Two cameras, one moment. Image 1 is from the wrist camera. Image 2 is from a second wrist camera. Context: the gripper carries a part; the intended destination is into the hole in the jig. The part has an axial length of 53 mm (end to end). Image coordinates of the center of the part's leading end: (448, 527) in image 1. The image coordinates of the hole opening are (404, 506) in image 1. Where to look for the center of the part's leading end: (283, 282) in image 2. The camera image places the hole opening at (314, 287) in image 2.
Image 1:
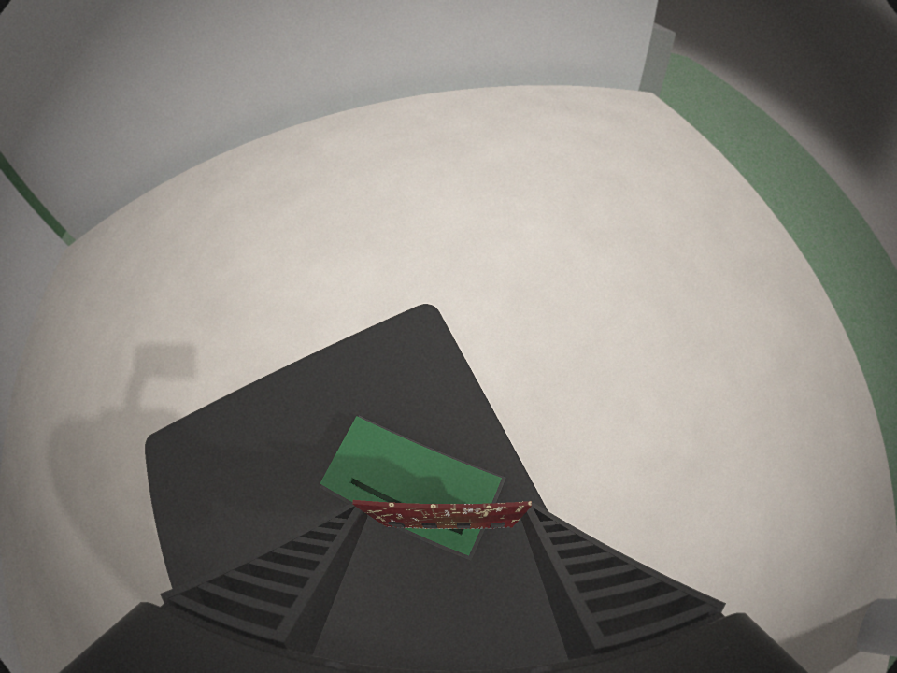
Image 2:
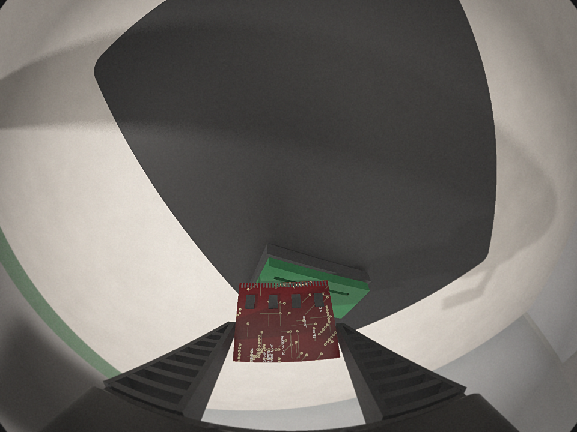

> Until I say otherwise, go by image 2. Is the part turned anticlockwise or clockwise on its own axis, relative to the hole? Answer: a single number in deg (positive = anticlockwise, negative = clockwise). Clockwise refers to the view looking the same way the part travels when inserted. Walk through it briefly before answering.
Across its leading end, its midline runs from (241, 283) to (326, 280)
Matched to the hole, that would run from (241, 273) to (320, 289)
So it's rolled about 23° anticlockwise
Answer: +23

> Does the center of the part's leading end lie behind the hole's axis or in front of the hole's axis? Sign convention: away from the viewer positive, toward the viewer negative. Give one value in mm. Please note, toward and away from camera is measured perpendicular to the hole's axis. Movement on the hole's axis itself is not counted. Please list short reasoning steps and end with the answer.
Leading end at (283, 282), hole at (314, 287)
Gap along the axis ≈ 2.5 mm
Pushed straight in, it lands at (283, 280)
Its miss has a component of 10.6 px toward the viewer
Scale that way ≈ 0.93 px/mm
Offset = 10.6 / 0.93 = 11.4 mm
Answer: -11.4

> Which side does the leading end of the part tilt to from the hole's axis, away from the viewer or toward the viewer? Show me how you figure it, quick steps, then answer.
If it were straight, the part would be seen about 50° from end-on
It's seen about 57° from end-on
Its tail end leans 57 - 50 = 7° away from the viewer, so its leading end points toward the viewer
Answer: Toward

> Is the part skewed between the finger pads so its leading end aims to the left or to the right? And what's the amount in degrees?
3° left

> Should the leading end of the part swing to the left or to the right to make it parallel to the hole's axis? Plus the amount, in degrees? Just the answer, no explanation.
0°

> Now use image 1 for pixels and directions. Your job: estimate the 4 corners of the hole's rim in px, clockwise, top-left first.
(352, 478), (463, 529), (460, 534), (350, 482)

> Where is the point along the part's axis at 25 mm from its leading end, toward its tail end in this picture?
(445, 519)

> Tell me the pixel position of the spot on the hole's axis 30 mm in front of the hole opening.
(392, 501)

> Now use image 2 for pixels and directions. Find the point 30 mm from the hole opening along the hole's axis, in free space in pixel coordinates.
(319, 324)

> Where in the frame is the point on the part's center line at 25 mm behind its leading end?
(284, 317)

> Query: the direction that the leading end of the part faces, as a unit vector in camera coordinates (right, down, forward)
[-0.04, -0.64, 0.77]

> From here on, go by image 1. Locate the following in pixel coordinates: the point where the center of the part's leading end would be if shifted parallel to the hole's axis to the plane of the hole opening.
(448, 527)

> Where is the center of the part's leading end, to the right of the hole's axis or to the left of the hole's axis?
Right

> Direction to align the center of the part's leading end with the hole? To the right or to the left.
Left
